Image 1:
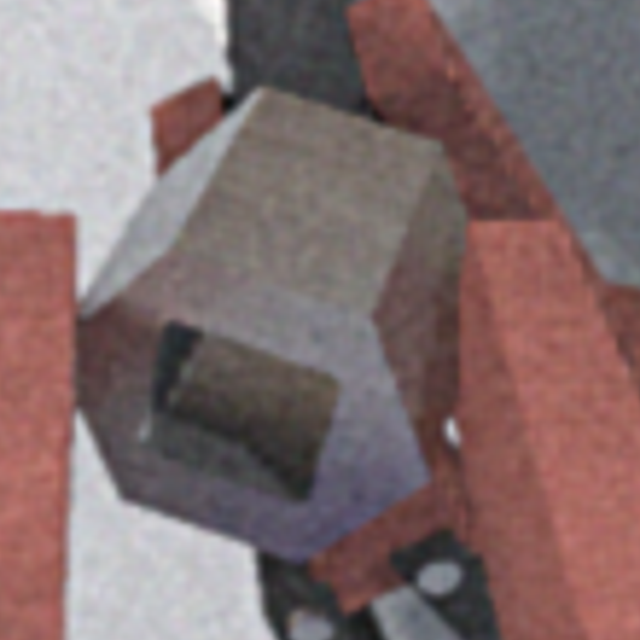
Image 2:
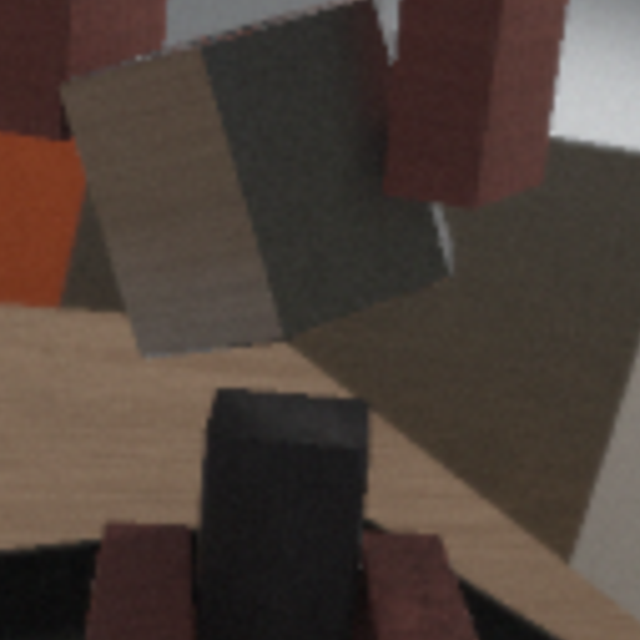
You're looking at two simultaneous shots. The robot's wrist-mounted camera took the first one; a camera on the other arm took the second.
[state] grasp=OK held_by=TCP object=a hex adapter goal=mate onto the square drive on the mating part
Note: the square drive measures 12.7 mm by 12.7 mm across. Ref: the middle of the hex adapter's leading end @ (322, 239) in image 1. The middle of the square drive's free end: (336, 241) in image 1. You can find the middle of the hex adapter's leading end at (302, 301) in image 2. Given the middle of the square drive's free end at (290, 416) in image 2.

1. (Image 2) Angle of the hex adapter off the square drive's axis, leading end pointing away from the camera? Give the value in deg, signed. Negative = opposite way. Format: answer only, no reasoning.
-3
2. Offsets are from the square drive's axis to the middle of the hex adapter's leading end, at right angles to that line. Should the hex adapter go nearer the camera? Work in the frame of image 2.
Yes
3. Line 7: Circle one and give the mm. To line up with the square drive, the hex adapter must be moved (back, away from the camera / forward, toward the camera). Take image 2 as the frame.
Forward, toward the camera, 5 mm
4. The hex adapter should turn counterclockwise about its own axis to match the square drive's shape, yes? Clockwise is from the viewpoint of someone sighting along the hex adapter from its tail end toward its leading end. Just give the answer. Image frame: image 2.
yes
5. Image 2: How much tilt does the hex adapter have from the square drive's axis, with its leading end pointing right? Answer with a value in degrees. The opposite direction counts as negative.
20
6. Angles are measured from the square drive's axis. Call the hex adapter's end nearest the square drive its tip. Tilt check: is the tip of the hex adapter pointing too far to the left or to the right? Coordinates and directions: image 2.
right
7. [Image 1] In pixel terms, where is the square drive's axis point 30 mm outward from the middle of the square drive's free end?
(371, 453)
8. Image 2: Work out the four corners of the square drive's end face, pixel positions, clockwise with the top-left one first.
(216, 386), (370, 399), (371, 449), (203, 434)
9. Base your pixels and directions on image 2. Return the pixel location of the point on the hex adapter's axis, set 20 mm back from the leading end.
(232, 61)
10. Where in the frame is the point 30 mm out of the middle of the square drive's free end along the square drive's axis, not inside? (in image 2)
(321, 35)
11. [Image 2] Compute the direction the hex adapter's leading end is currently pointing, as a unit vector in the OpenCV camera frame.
[0.28, 0.95, 0.16]
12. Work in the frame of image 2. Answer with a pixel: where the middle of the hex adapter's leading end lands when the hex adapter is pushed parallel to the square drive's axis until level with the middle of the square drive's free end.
(294, 396)
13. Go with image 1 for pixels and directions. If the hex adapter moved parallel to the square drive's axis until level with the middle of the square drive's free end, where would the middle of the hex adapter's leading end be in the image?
(314, 190)
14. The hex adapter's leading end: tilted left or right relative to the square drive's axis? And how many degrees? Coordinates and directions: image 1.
right, 20°
